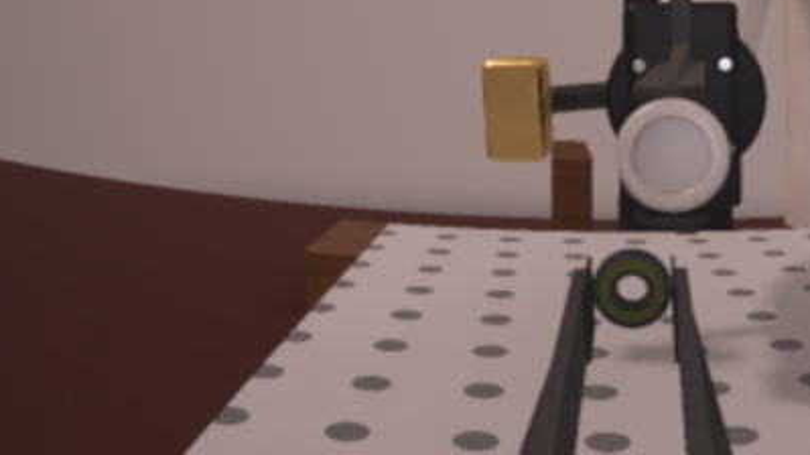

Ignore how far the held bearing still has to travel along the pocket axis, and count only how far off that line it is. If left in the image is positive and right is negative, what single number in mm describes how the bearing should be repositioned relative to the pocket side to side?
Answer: -8 mm
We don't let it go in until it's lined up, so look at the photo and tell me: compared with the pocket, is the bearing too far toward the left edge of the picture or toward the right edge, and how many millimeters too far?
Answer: Toward the left edge, 8 mm
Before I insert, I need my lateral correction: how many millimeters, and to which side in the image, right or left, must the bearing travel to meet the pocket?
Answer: 8 mm, right
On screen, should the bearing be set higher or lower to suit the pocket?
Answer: higher
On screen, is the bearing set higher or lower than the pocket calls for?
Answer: lower
